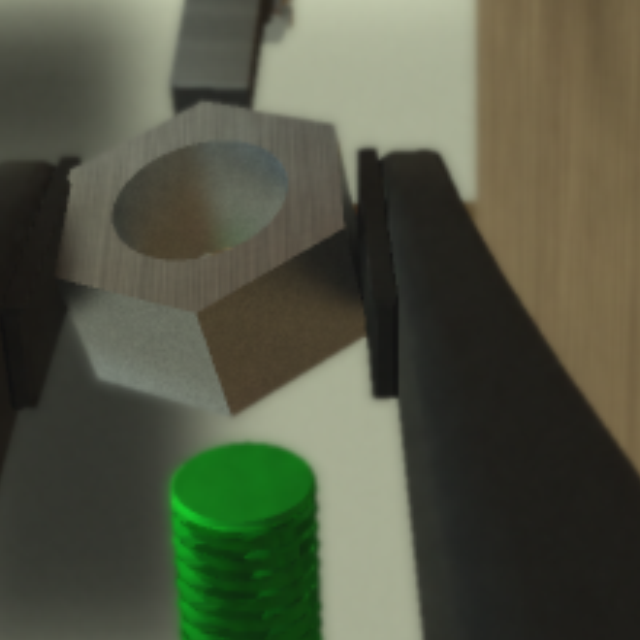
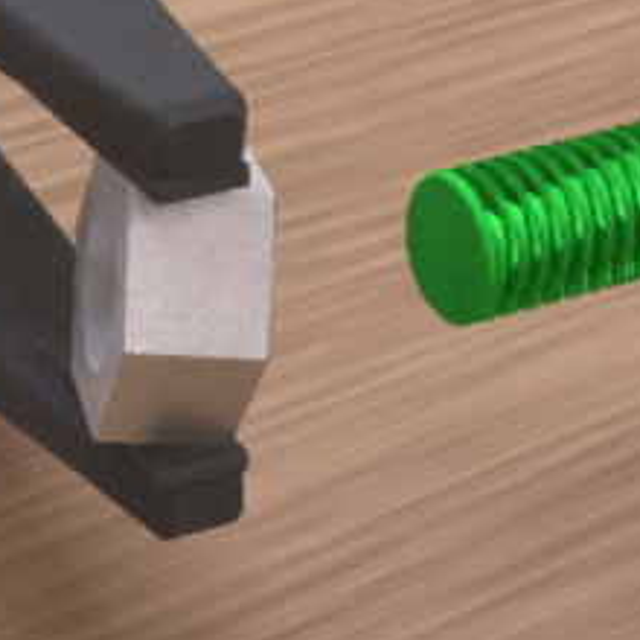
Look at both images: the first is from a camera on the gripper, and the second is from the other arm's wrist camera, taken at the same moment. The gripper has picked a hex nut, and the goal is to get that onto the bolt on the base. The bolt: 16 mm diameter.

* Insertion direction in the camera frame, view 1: [0.02, 0.92, 0.39]
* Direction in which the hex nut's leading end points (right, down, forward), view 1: [0.18, 0.75, 0.64]
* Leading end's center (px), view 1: (233, 303)
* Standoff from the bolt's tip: 22 mm
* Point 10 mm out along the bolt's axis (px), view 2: (356, 272)
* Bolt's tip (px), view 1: (243, 479)
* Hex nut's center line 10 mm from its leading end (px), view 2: (136, 285)
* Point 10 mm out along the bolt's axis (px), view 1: (238, 396)
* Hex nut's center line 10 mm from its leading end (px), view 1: (209, 226)
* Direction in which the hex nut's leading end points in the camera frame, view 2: [0.98, 0.02, 0.22]
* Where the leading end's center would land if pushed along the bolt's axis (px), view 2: (431, 243)
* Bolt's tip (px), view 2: (444, 250)

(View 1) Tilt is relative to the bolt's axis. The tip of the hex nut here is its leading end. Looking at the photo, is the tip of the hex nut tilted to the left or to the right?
To the right.

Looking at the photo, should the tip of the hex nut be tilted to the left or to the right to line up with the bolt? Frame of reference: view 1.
To the left.
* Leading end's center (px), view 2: (238, 292)

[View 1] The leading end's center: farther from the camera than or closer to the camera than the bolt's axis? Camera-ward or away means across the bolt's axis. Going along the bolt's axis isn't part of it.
Closer

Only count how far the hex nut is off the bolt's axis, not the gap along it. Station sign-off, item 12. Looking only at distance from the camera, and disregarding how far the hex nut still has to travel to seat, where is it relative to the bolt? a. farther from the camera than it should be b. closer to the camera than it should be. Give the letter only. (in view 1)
b

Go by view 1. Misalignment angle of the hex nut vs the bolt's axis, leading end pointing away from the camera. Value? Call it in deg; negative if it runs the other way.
17

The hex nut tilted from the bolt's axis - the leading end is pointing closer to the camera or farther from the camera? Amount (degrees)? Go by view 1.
17° farther
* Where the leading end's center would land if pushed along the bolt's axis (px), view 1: (243, 492)
